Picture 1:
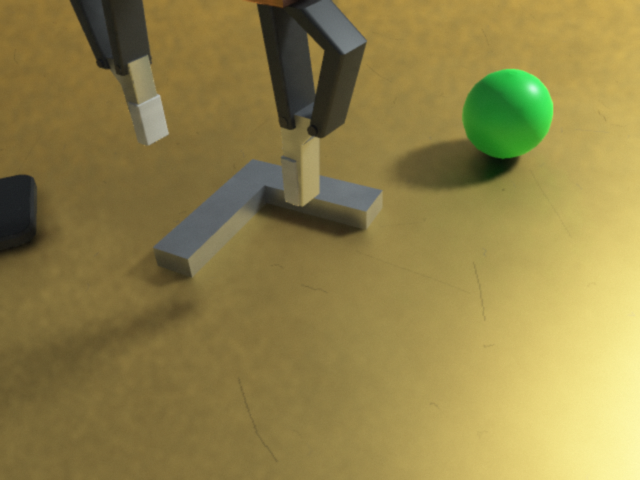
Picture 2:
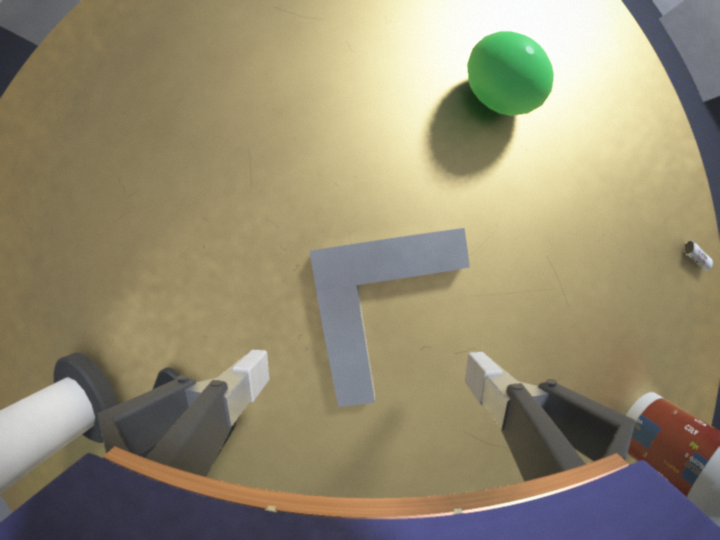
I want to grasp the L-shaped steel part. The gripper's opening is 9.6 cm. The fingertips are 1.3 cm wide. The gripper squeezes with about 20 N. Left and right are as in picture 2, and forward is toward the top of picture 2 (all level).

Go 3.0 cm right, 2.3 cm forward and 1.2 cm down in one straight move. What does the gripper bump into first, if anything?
Nothing
